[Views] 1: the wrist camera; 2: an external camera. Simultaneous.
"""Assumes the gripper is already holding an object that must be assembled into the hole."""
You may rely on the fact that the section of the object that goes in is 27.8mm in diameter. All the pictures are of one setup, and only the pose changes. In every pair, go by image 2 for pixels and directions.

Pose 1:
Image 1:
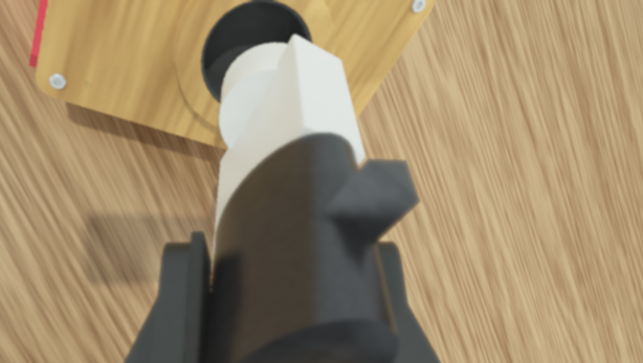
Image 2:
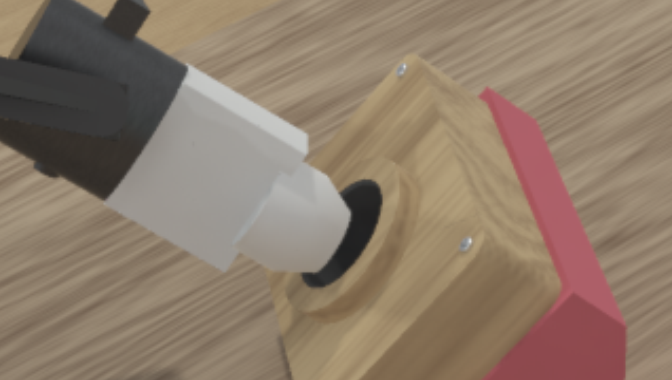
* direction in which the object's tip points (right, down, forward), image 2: [0.84, 0.47, 0.27]

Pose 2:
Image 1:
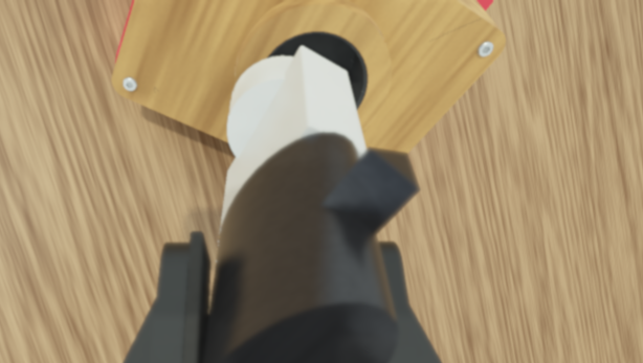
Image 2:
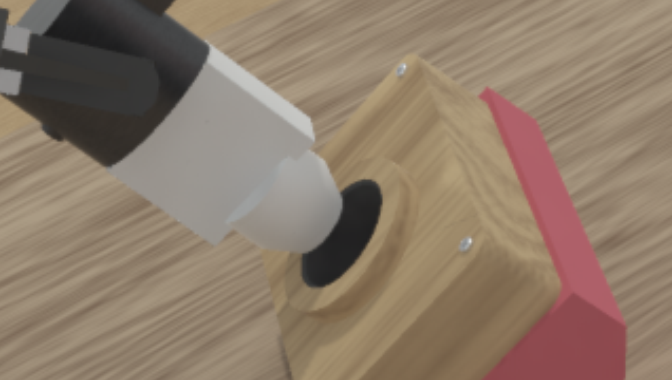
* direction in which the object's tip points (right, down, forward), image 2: [0.74, 0.50, 0.46]

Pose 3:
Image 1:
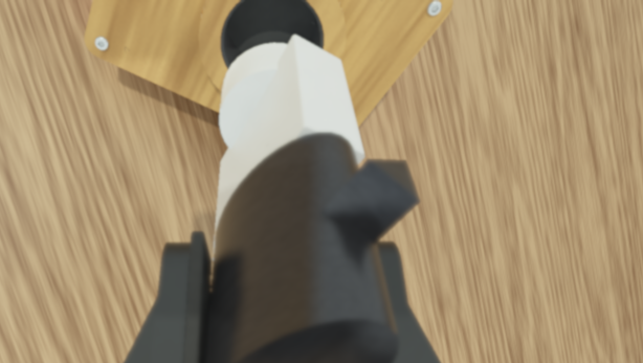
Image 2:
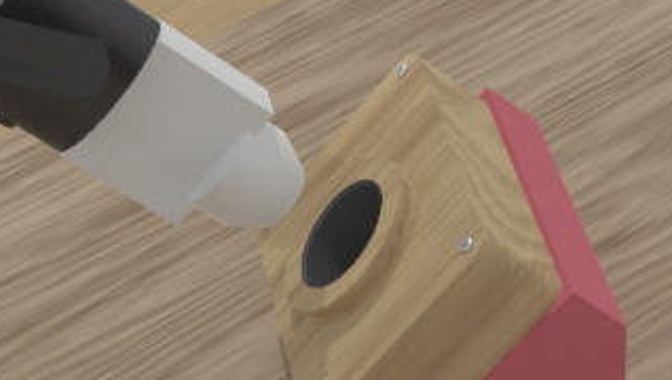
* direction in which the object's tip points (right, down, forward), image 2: [0.75, 0.44, 0.49]
